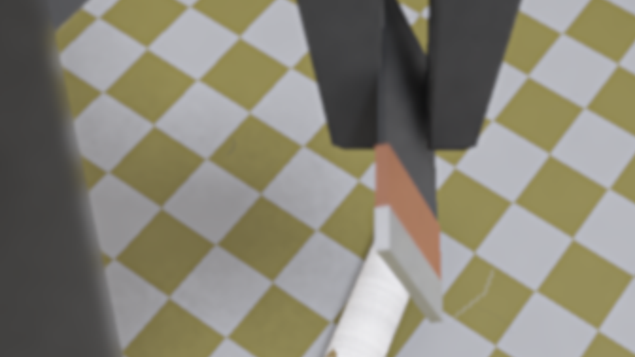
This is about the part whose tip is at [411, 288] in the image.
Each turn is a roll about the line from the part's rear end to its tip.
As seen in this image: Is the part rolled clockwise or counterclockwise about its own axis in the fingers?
counterclockwise
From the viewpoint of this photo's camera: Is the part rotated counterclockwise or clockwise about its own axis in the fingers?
counterclockwise
